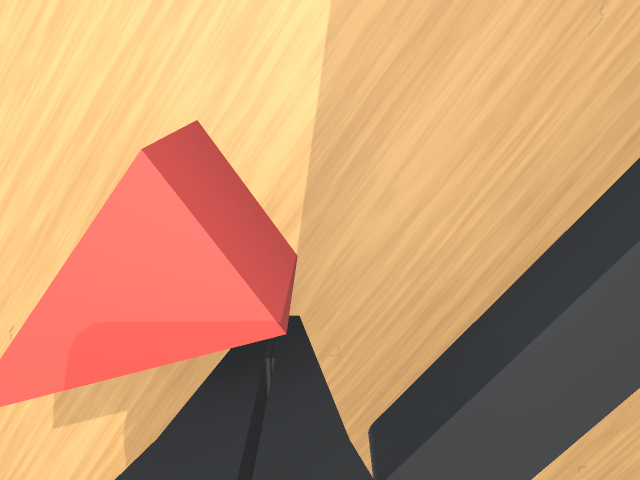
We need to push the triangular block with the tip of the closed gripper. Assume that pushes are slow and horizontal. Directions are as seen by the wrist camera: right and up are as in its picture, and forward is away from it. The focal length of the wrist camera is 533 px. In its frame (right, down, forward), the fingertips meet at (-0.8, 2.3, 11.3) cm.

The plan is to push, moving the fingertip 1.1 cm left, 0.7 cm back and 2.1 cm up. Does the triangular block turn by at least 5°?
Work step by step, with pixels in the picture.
The push goes from (280, 349) to (220, 253).
In the picture, it goes mostly up.
The center of mass is at (157, 266). Projected to the push's height, it's at (174, 245).
The push's line passes right of the center of mass.
Pushing up, right of the center of mass, turns it counterclockwise.
Answer: Yes.

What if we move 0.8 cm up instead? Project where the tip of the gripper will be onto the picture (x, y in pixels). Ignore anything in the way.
(278, 311)
